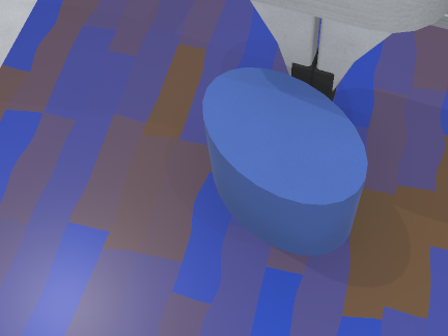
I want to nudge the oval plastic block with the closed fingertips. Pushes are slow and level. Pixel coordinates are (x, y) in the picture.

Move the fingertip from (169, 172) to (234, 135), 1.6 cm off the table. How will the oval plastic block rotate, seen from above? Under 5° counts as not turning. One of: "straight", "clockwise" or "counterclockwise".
clockwise
